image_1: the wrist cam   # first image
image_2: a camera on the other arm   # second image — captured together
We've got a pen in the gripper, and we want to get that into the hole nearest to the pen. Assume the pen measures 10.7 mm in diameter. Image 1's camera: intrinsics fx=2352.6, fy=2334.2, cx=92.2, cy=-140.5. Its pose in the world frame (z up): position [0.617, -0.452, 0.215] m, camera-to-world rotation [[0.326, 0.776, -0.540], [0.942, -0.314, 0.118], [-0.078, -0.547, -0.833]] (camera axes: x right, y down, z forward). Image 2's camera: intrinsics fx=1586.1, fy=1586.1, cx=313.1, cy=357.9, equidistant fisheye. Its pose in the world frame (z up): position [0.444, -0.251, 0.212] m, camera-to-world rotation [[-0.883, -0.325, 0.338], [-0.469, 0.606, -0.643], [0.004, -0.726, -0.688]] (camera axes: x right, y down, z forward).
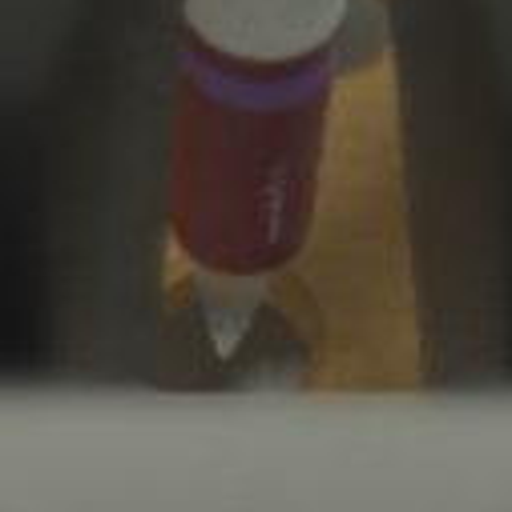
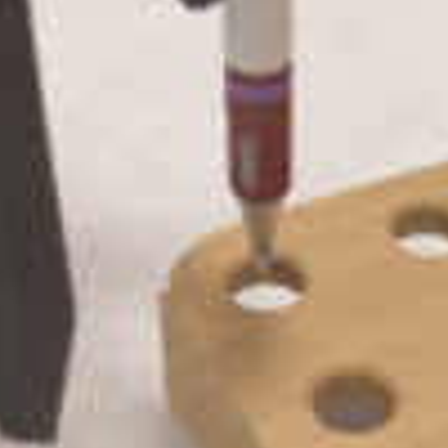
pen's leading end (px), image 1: (224, 351)
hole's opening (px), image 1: (226, 338)
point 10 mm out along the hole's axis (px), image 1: (222, 289)
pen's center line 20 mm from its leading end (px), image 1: (237, 226)
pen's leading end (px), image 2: (262, 273)
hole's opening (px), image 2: (266, 277)
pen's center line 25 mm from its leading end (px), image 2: (260, 169)
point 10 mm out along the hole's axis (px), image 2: (265, 232)
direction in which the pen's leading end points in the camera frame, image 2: [-0.01, 0.63, 0.78]
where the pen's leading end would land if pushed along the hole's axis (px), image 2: (262, 274)
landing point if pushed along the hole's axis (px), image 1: (224, 352)
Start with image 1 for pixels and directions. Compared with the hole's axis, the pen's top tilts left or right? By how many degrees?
5 deg right
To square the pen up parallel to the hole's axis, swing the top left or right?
left
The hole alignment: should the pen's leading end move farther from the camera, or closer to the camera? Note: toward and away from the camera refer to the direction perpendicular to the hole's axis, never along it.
farther
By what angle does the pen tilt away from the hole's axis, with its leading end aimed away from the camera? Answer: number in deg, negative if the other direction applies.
-6
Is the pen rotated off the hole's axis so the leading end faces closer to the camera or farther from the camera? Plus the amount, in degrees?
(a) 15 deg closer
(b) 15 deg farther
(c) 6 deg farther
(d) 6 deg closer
d
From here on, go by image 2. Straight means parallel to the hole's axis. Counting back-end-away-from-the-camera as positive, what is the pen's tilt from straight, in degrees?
-7 degrees
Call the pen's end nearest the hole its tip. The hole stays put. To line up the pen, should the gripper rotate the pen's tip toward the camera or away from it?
Rotate the tip 7° toward the camera.
